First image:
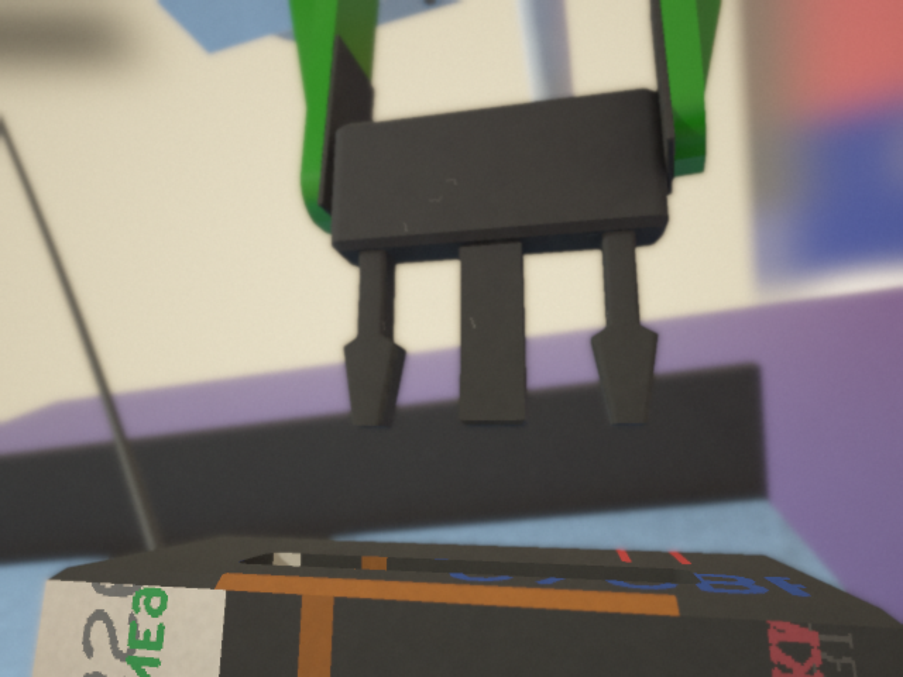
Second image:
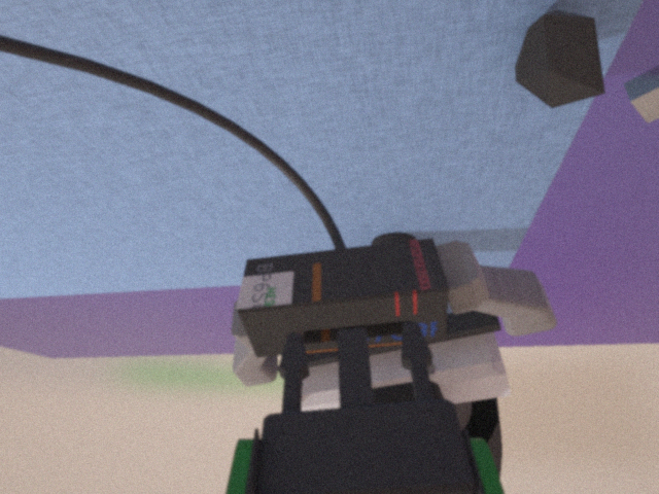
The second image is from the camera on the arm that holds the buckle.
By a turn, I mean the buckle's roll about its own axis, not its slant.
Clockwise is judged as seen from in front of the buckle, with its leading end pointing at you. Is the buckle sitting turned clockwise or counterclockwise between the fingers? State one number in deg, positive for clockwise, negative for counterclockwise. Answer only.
+8
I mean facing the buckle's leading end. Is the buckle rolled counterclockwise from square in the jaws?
no
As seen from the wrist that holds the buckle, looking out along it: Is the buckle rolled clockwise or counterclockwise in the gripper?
counterclockwise
